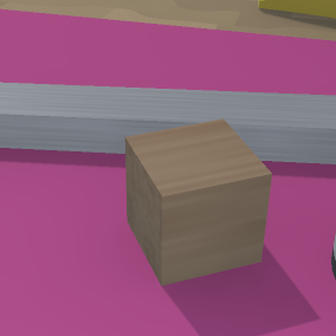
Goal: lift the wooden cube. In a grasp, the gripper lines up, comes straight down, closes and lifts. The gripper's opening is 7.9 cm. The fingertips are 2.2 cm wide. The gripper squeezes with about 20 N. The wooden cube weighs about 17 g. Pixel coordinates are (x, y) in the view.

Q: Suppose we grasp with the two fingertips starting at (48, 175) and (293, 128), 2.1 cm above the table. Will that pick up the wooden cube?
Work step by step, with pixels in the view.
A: Way in: clear.
The fingers overlap it by 1.0 cm from their tips.
Width at the pads: 2.9 cm
Once gripped, the pads press on it head-on.
Weight: about 17 g
Center of mass: (193, 199), 1.3 cm horizontally from the middle of where it's gripped
The pads can hold that.
Answer: Yes
